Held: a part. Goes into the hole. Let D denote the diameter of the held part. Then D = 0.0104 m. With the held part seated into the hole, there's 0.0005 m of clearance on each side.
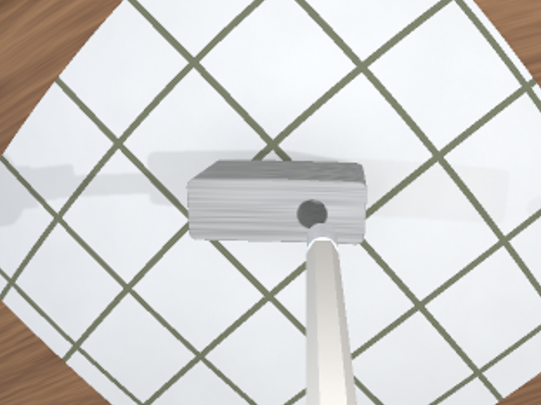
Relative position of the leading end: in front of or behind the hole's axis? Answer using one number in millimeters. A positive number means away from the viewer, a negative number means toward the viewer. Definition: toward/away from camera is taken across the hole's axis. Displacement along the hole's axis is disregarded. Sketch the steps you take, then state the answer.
Leading end at (321, 235), hole at (312, 214)
Gap along the axis ≈ 18.6 mm
Pushed straight in, it lands at (323, 221)
Its miss has a component of 4.7 px away from the viewer
Scale that way ≈ 2.53 px/mm
Offset = 4.7 / 2.53 = 1.9 mm
Answer: 1.9
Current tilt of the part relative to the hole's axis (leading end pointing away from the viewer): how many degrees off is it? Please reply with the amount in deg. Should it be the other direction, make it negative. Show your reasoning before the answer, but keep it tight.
If it were straight, the part would be seen about 17° from end-on
It's seen about 22° from end-on
Its tail end leans 22 - 17 = 5° away from the viewer, so its leading end points toward the viewer
Answer: -5
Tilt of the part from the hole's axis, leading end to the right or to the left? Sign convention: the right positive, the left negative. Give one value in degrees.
-5
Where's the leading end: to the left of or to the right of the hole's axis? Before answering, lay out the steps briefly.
Leading end at (321, 235), hole at (312, 214)
Gap along the axis ≈ 18.6 mm
Pushed straight in, it lands at (323, 221)
Its miss has a component of 12.8 px to the right
Scale that way ≈ 2.63 px/mm
Offset = 12.8 / 2.63 = 4.9 mm
Answer: right
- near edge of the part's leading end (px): (323, 224)
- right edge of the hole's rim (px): (326, 217)
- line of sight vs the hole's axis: 15°
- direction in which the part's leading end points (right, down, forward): [-0.06, -0.52, 0.85]
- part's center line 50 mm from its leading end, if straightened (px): (313, 292)
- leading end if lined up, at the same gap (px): (308, 228)
